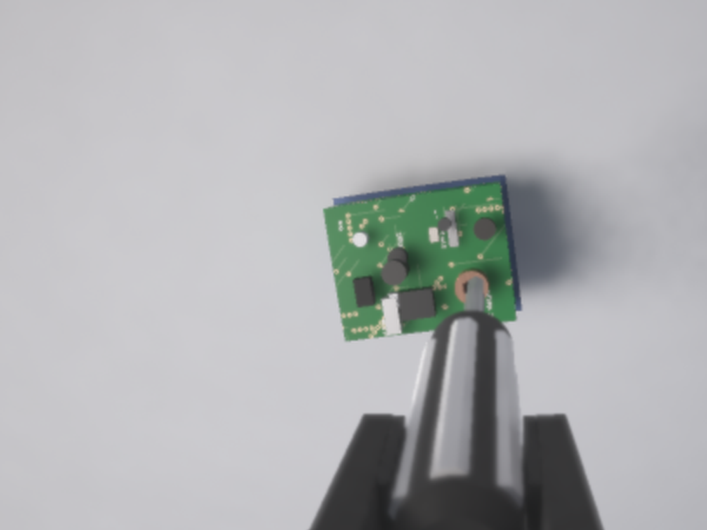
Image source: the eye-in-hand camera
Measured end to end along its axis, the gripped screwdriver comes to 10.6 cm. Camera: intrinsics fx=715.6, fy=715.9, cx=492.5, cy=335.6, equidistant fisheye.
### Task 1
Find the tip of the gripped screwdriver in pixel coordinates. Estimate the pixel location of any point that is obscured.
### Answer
(476, 284)

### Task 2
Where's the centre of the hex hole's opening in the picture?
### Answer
(471, 288)

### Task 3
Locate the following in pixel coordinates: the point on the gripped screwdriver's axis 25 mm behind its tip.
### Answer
(473, 318)

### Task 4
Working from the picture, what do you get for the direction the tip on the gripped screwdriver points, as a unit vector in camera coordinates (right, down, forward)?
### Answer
[0.00, -0.38, 0.93]

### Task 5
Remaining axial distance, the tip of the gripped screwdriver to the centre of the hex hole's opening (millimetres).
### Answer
Can't tell exactly when looking along the axis: about 0 to 20 mm. A side view would help.

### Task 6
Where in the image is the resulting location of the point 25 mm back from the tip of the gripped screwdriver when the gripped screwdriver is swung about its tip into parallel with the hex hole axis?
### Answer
(472, 303)

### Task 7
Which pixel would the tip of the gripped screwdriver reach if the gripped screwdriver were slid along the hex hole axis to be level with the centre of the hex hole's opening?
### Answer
(478, 273)

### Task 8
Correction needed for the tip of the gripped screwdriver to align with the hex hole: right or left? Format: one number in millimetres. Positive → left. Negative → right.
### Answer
2

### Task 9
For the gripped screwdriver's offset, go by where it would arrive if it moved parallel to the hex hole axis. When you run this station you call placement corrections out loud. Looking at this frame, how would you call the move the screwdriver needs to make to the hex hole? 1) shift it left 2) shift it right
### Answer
1

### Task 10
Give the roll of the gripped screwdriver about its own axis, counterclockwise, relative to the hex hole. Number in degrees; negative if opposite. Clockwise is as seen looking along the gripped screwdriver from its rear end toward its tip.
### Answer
-7

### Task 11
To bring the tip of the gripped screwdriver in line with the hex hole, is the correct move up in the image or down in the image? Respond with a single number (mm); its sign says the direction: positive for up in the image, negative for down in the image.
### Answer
-4

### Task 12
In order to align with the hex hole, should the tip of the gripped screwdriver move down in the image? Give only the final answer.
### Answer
Yes

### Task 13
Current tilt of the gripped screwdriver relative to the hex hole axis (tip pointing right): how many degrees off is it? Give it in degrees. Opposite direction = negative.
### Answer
-1

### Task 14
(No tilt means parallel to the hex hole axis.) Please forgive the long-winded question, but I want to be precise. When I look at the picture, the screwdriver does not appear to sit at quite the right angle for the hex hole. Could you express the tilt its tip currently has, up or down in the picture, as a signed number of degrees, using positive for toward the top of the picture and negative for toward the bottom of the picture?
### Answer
+8°

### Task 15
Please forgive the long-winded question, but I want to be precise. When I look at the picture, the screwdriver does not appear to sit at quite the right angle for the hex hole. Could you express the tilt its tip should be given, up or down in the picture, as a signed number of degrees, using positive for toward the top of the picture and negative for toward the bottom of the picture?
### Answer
-8°

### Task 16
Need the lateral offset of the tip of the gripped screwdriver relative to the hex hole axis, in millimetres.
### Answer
5
